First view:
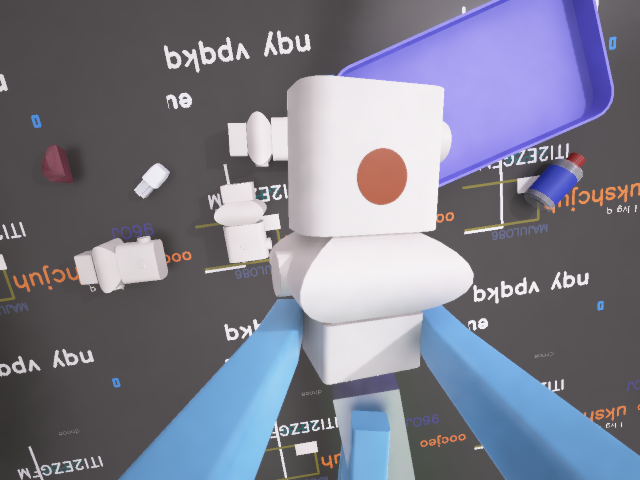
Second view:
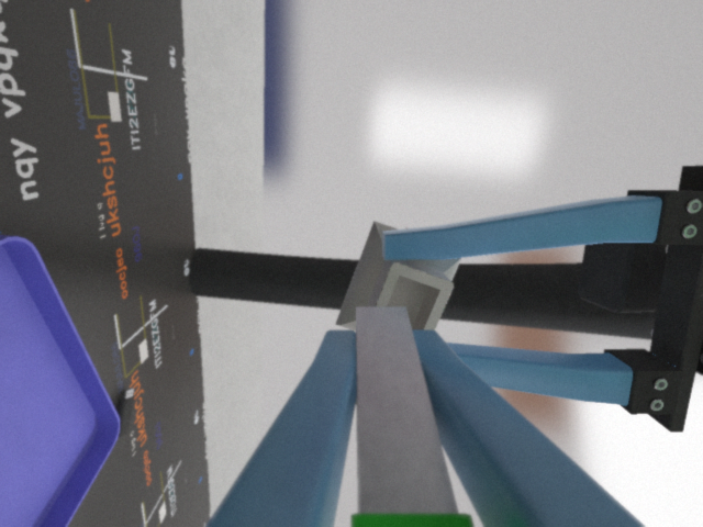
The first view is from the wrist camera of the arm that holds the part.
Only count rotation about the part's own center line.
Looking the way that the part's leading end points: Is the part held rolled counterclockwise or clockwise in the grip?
Counterclockwise

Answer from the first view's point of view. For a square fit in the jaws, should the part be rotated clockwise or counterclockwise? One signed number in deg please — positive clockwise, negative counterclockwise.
+19.9

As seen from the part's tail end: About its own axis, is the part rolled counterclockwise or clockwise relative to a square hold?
Counterclockwise

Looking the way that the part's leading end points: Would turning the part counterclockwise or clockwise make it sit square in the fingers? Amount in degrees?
19.9° clockwise
